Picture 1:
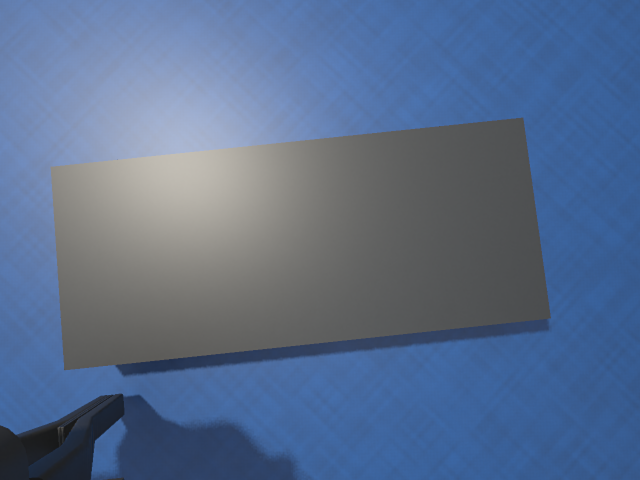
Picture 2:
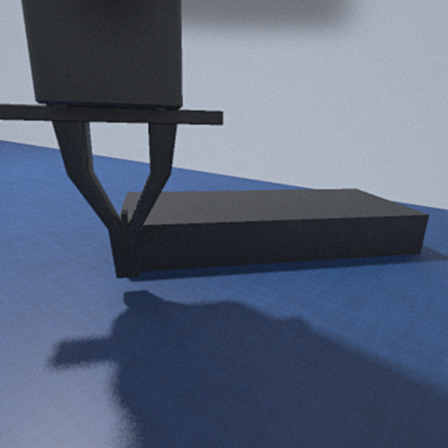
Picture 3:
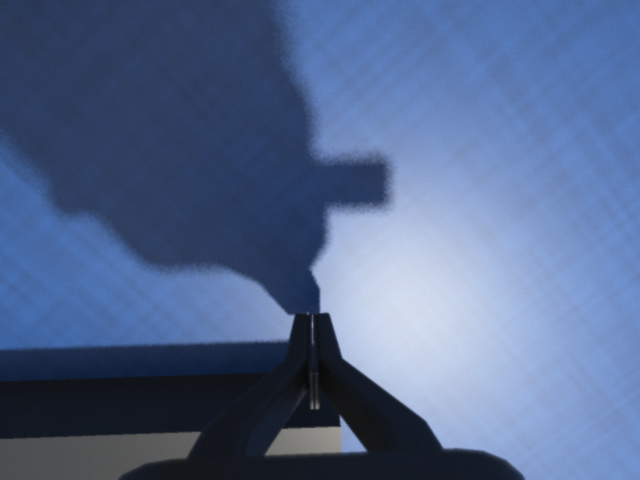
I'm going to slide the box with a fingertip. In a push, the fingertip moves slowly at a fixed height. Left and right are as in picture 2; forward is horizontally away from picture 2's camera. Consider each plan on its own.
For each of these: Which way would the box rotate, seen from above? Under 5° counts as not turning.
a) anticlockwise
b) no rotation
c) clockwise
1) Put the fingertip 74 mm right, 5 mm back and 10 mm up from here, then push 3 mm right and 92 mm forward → b
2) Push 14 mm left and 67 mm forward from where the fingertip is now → c
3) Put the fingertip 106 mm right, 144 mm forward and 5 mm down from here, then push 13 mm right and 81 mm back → c
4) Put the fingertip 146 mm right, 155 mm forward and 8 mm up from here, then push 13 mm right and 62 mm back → c
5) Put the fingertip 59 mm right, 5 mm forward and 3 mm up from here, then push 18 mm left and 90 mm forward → c
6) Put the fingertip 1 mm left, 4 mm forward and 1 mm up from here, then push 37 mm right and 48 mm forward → c
